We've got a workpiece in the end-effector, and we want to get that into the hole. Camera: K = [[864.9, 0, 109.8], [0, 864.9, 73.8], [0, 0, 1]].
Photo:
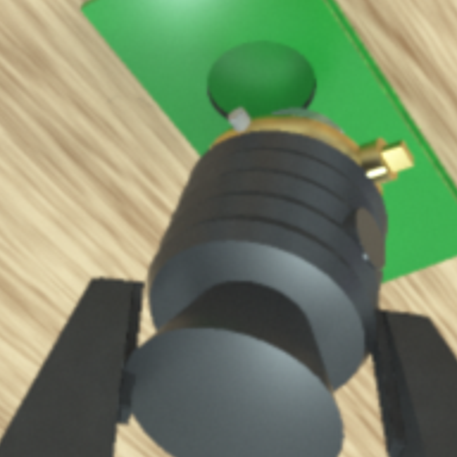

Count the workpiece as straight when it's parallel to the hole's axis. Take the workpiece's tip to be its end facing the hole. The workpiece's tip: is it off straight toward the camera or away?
Away, by 5.3°.
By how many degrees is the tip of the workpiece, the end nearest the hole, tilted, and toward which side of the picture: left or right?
11.8° to the right
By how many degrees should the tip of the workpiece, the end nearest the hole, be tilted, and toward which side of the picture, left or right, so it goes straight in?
11.8° to the left
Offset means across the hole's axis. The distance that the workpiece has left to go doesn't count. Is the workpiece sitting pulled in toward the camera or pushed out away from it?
Pushed out away from the camera, 5.4 mm.
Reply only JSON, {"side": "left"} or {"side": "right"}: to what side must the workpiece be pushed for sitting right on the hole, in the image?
{"side": "left"}
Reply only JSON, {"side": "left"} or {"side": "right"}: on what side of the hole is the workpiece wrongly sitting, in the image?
{"side": "right"}
